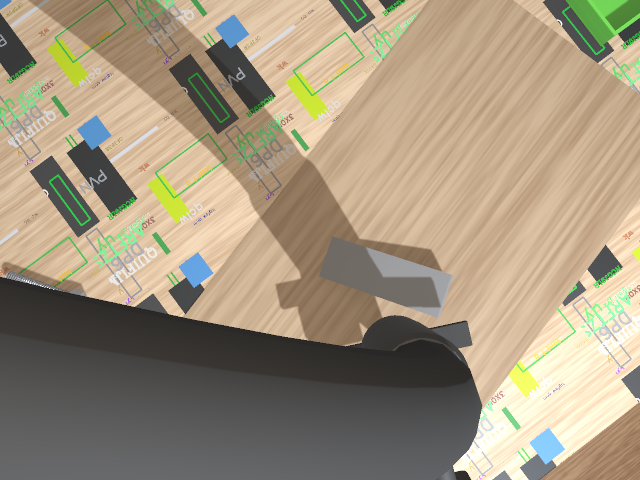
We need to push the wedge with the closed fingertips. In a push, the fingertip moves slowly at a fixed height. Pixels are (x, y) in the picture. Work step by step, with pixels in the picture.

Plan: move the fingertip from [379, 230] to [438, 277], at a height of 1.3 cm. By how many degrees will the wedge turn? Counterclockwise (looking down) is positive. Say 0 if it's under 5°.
Center of mass: [398, 281]
Looking along the push, its line passes 2.6 cm left of the center of mass.
Pushing on the left turns it clockwise.
Answer: -11
